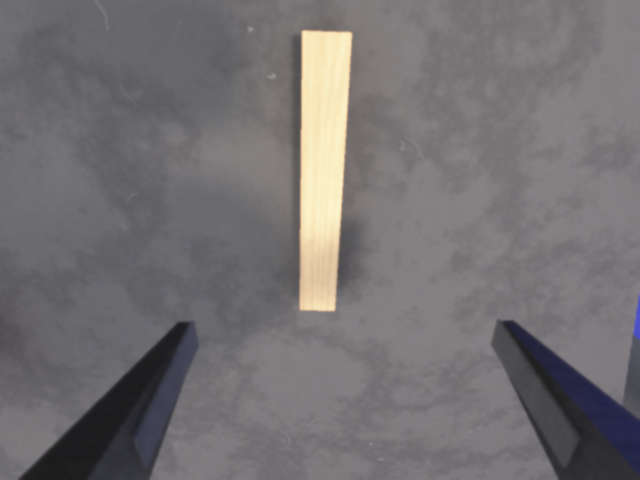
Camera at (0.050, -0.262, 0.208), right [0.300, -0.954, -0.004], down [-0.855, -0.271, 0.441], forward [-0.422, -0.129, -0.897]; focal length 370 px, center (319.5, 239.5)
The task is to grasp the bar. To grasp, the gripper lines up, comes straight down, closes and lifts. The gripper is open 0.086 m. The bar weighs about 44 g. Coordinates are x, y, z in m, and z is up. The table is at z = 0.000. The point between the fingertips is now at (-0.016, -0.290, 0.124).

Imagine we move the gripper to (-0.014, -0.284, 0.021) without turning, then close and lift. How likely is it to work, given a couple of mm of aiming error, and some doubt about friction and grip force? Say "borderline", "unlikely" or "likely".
borderline

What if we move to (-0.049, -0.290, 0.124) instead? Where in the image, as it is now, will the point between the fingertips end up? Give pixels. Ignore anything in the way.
(312, 406)

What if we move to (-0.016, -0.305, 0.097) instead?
(378, 292)
